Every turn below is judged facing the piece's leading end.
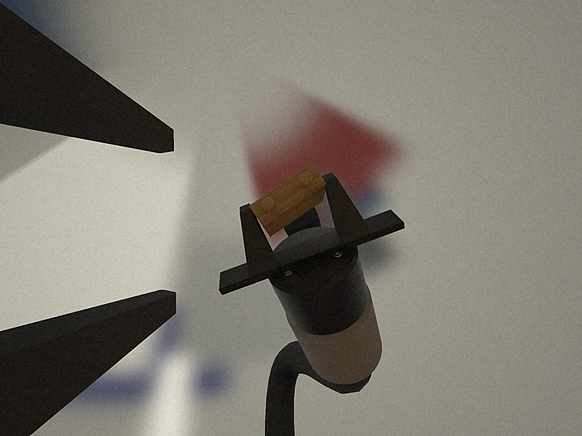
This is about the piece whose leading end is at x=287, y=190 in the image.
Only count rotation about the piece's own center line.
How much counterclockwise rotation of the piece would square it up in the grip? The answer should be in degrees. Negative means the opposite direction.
-14.9
